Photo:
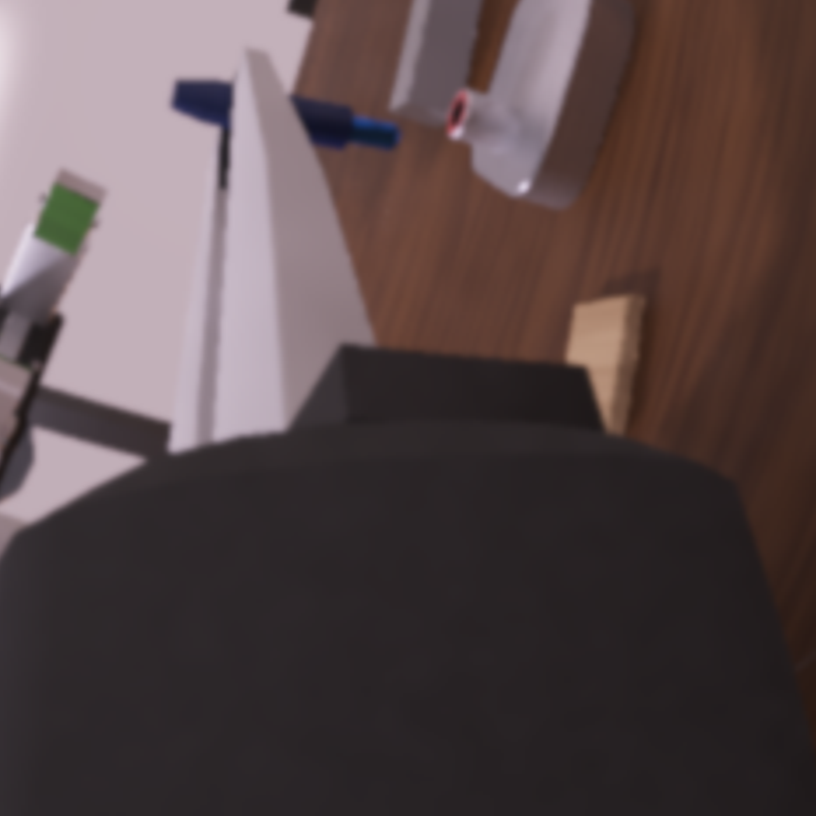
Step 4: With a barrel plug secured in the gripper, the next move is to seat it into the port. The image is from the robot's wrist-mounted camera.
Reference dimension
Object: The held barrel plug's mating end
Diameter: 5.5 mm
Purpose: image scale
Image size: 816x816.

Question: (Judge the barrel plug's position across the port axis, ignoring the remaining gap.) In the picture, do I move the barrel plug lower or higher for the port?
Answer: Move it higher in the picture.

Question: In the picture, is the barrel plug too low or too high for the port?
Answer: It's too low in the picture.

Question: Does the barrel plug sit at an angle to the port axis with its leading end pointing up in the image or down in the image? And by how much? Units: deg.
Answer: Up, 6 degrees

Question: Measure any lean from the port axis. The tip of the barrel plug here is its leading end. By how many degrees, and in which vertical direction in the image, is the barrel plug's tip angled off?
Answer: 6° up

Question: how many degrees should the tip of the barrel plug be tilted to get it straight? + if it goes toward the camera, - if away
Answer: +4°

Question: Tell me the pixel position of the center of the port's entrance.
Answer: [457, 112]

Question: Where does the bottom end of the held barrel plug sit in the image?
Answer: [396, 138]

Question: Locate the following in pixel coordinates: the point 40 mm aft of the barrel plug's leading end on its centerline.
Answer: [201, 99]

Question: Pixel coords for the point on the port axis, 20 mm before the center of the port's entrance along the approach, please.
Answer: [366, 83]

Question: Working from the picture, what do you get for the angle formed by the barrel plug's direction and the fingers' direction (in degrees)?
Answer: 90 degrees

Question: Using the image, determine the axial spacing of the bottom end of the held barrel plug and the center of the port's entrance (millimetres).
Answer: 10.4 mm

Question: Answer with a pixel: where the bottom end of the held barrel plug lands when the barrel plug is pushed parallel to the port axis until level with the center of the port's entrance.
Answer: [442, 152]

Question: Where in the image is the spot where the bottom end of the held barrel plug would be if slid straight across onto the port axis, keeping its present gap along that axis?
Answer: [411, 97]

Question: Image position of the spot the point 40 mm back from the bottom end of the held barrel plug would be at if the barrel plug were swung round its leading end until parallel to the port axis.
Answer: [206, 78]

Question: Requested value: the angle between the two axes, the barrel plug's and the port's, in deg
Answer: 7 degrees
